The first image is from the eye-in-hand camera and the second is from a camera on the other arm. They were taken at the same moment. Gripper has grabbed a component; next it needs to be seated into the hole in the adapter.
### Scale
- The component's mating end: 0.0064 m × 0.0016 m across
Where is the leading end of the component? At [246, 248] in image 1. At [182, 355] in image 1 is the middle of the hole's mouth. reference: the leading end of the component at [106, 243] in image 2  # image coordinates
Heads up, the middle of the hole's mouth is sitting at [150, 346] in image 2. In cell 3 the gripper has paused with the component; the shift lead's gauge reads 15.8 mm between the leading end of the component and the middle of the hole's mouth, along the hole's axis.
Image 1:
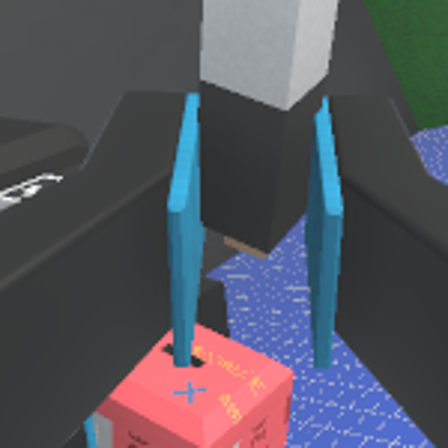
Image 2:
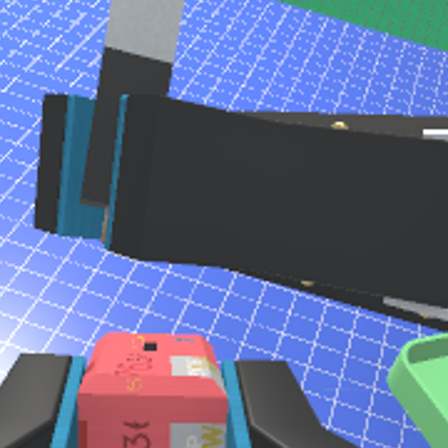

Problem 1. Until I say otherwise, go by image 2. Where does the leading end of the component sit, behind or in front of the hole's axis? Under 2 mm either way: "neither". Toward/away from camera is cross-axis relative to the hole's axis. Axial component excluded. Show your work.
Image 2: tip at [106, 243], hole at [150, 346]
Image 1: tip at [246, 248], hole at [182, 355]
Let g be the gap along the axis, d the offset away from image 2's camera, and s the offset to the right in image 2
s ≈ -7.4 mm
In image 2 it looks 16.3 mm out along the axis: 0.98 g + 0.22 d + 0.01 s = 16.3
In image 1 it looks 8.0 mm across the axis (right is positive): 0.82 d - 0.58 s = 8.0
Solving: g = 15.7 mm, d = 4.5 mm
Answer: behind
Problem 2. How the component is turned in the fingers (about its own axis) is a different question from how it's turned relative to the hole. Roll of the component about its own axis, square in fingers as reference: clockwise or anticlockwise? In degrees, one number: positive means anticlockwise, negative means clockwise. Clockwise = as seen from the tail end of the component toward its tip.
-29
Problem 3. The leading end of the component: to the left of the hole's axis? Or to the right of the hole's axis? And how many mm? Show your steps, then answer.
Tip at [106, 243], hole at [150, 346]
Gap along the axis ≈ 15.8 mm
Pushed straight in, it lands at [106, 339]
Its miss has a component of 44.6 px to the left
Scale that way ≈ 5.99 px/mm
Offset = 44.6 / 5.99 = 7.4 mm
Answer: left, 7.4 mm
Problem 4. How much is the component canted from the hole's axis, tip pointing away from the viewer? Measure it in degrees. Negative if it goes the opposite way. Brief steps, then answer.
If it were straight, the component would be seen about 85° from end-on
It's seen about 92° from end-on
Its tail end leans 92 - 85 = 7° away from the viewer, so its tip points toward the viewer
Answer: -7
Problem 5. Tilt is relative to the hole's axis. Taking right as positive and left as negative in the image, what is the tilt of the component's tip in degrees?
-9°
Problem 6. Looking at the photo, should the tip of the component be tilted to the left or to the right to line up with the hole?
To the right.
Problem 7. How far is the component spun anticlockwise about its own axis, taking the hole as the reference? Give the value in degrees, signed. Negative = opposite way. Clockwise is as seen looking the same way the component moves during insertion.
6
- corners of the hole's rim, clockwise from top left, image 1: [158, 349], [168, 342], [207, 361], [197, 369]
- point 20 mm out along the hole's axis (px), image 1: [188, 231]
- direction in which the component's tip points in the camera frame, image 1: [-0.09, 0.78, 0.61]
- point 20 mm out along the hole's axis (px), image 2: [153, 219]
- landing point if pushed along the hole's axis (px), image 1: [238, 343]
